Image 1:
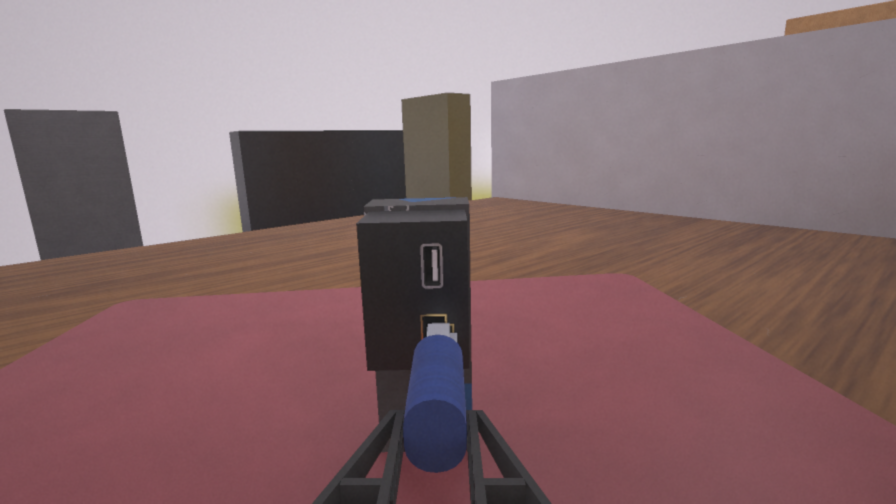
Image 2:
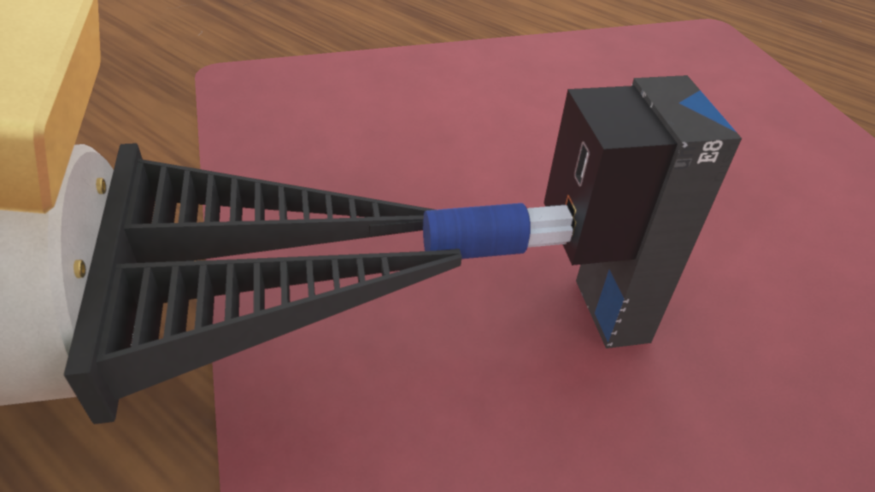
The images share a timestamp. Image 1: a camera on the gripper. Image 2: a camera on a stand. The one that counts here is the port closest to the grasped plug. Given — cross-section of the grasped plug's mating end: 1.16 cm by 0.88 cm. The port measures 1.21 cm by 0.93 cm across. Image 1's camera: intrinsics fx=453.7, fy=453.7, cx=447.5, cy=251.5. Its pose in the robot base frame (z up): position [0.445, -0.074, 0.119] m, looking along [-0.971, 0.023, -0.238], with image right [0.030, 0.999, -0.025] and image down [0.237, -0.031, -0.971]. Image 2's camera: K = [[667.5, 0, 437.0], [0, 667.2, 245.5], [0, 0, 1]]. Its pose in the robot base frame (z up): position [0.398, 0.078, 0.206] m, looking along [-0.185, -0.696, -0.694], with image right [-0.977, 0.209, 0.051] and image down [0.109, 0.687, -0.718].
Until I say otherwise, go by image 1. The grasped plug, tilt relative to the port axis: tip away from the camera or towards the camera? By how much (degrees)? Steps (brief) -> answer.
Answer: If it were straight, the grasped plug would be seen about 25° from end-on
It's seen about 25° from end-on
Its rear end leans 25 - 25 = 0°
Final answer: 0°
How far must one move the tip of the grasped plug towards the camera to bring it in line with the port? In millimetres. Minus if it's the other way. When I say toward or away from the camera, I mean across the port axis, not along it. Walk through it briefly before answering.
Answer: Image 1: tip at [439, 340], port at [434, 334]
Image 2: tip at [566, 224], port at [568, 217]
Let g be the gap along the axis, d the offset away from image 1's camera, and s the offset to the right in image 1
s ≈ 1.7 mm
In image 1 it looks 1.9 mm out along the axis: 0.41 g + 0.91 d - 0.01 s = 1.9
In image 2 it looks 0.7 mm out along the axis: 0.94 g + 0.26 d - 0.24 s = 0.7
Solving: g = 0.7 mm, d = 1.8 mm
Final answer: 1.8
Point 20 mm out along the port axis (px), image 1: [432, 364]
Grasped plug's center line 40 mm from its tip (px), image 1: [436, 415]
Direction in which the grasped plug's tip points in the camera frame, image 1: [0.00, -0.24, 0.97]
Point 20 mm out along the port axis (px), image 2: [510, 222]
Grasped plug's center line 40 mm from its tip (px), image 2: [450, 234]
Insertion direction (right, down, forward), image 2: [0.98, -0.09, 0.16]
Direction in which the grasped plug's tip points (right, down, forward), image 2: [0.98, -0.09, 0.17]
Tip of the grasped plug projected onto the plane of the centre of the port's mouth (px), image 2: [568, 224]
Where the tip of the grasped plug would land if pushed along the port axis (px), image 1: [439, 339]
